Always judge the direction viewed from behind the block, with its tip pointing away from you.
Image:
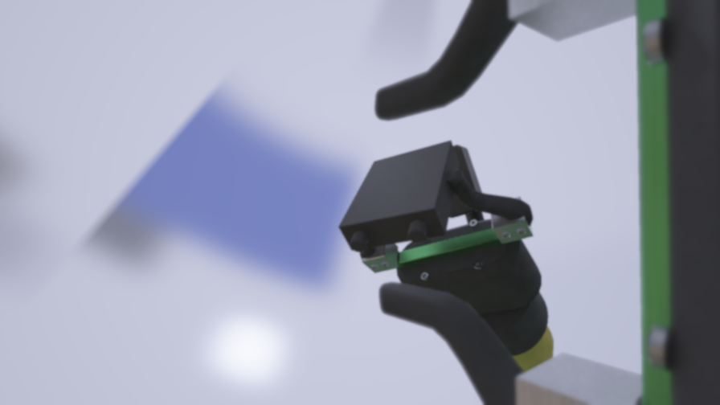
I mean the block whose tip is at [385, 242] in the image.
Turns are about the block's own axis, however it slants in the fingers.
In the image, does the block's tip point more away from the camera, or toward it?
toward
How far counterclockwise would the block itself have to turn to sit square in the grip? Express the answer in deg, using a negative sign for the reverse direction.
-5
